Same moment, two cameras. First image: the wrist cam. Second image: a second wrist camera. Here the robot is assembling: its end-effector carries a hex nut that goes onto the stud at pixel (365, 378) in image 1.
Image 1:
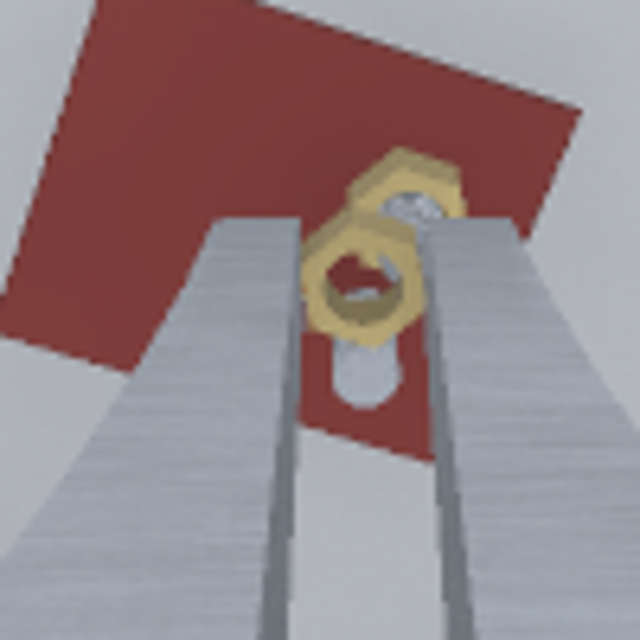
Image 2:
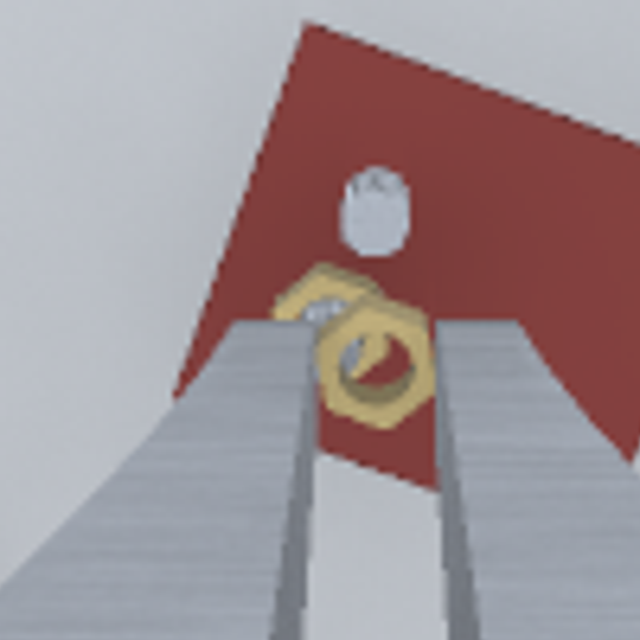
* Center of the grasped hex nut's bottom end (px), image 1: (363, 263)
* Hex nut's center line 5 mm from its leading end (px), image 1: (363, 287)
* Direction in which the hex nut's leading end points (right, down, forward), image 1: [-0.01, -0.33, 0.94]
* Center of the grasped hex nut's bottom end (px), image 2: (376, 350)
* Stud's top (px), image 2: (375, 225)
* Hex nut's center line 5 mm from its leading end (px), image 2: (376, 369)
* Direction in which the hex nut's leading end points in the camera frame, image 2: [0.00, -0.30, 0.95]
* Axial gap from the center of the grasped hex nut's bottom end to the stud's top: 0.4 mm
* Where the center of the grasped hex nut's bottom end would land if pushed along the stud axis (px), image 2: (376, 349)
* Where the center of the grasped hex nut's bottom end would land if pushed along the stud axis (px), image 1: (363, 261)
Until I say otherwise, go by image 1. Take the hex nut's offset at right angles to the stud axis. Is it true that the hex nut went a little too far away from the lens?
No
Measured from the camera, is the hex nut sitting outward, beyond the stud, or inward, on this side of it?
Inward
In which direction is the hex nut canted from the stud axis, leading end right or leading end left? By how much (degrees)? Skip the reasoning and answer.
Right, 1 degree
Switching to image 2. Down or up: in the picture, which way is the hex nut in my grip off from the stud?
down
